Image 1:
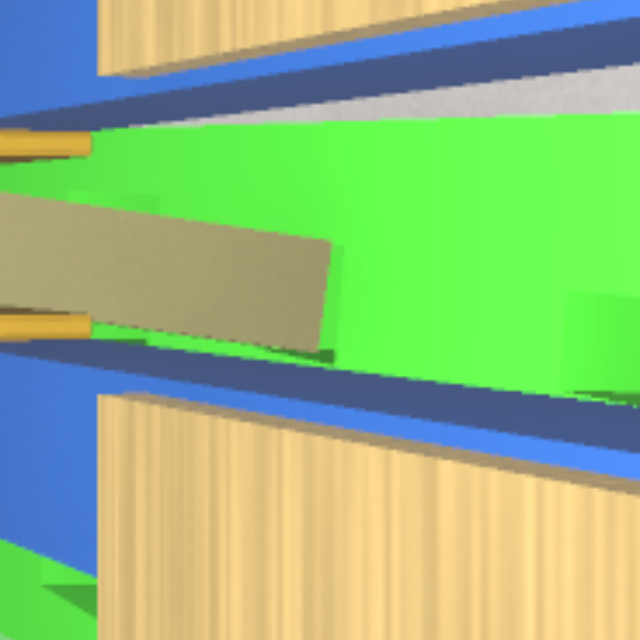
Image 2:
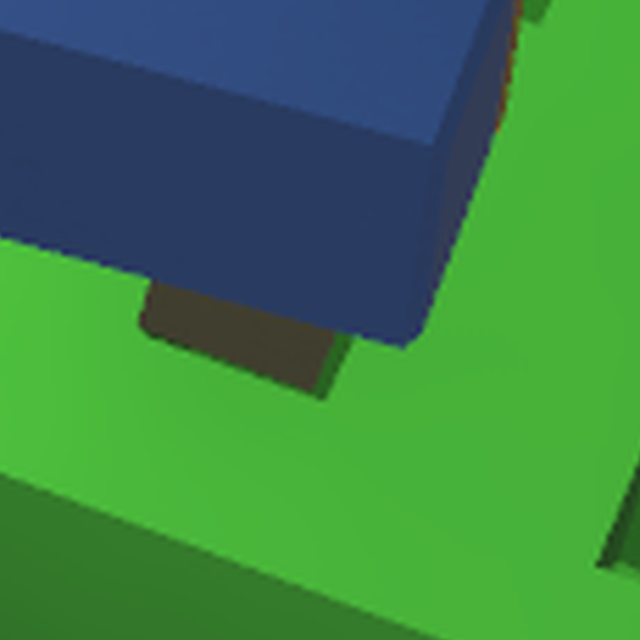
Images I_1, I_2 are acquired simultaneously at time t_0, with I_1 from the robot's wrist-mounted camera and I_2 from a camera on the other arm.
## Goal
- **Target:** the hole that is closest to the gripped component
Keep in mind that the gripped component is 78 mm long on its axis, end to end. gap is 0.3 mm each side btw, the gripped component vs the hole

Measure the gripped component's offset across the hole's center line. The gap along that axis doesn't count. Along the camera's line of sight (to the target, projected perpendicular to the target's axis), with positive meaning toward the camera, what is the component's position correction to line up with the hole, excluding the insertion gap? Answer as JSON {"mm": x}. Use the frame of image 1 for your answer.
{"mm": -0.8}

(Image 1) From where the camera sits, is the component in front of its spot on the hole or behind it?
in front

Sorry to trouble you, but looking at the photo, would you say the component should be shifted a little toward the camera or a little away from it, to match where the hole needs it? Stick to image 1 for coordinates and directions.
away

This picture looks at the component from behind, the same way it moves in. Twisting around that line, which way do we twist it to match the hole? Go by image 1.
Clockwise.

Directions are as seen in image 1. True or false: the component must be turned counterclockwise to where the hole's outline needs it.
False

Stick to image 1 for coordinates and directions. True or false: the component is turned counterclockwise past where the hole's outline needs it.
True

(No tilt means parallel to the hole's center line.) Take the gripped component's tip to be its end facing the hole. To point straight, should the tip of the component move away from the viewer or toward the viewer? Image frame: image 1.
away

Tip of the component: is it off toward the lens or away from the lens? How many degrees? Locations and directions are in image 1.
Toward the lens, 7°

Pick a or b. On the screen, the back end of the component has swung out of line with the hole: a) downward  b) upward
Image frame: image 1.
b

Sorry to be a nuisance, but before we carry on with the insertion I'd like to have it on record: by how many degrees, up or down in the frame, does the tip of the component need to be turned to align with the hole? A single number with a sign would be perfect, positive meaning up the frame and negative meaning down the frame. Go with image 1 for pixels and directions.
+6°

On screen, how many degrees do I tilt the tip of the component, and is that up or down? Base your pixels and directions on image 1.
6°, up
